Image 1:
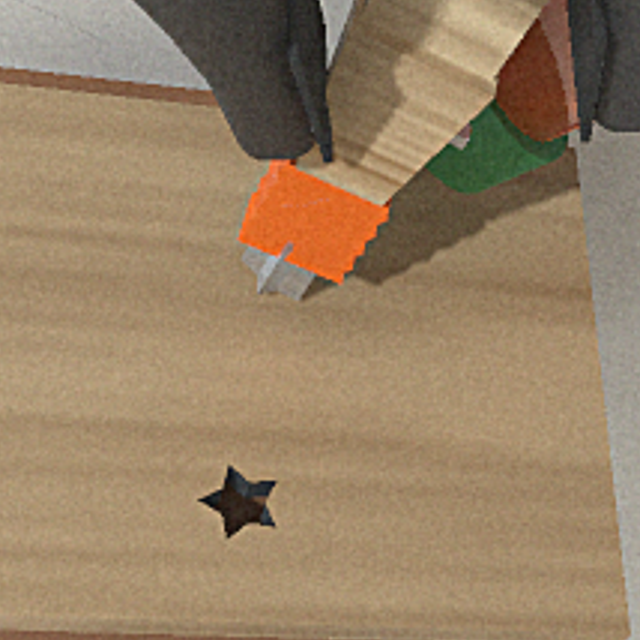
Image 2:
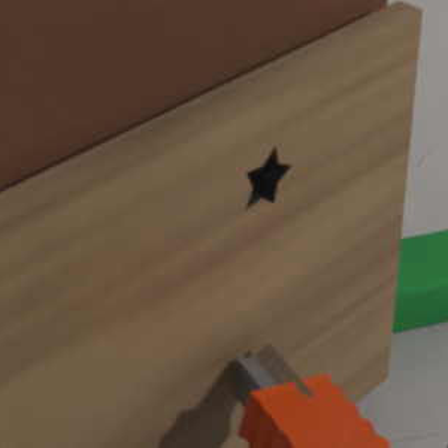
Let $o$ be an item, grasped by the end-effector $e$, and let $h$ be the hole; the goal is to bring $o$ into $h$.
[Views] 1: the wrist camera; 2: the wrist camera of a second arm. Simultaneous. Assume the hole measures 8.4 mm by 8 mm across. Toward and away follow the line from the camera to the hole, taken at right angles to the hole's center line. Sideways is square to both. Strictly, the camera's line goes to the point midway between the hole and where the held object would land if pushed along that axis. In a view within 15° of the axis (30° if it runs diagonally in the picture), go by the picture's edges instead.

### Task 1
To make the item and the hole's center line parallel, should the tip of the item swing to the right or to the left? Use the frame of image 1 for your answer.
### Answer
Right

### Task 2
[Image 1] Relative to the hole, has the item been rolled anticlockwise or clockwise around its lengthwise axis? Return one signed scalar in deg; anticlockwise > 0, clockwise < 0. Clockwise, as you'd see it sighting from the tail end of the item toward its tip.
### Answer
-13

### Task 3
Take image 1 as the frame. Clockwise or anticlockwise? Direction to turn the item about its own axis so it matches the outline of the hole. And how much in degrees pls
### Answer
Anticlockwise, 13°

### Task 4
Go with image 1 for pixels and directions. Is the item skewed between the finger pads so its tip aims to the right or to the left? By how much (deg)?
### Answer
Left, 29°

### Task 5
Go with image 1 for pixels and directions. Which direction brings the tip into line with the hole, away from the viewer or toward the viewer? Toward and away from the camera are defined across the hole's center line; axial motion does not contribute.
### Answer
Toward

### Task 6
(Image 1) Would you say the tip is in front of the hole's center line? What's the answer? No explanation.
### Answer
No

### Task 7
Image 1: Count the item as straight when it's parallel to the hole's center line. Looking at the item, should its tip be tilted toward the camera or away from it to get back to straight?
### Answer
away

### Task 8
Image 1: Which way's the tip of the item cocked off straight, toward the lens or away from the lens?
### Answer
Toward
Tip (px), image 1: (274, 274)
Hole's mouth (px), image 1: (241, 502)
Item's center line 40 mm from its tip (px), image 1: (430, 29)
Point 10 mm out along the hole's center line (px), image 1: (253, 457)
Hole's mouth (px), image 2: (266, 179)
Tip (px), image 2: (253, 367)
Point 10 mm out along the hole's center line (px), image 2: (331, 216)
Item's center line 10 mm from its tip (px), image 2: (298, 422)
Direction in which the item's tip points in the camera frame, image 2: [-0.48, -0.44, 0.76]
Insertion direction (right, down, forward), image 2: [-0.67, -0.33, 0.67]
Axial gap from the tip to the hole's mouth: 1.2 mm
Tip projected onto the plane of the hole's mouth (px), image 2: (247, 363)
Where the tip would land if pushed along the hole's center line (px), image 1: (272, 280)

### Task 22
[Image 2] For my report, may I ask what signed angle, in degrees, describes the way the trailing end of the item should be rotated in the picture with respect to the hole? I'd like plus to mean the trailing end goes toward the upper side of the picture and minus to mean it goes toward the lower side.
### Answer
+12°

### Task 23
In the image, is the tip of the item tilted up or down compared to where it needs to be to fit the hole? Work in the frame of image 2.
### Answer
up
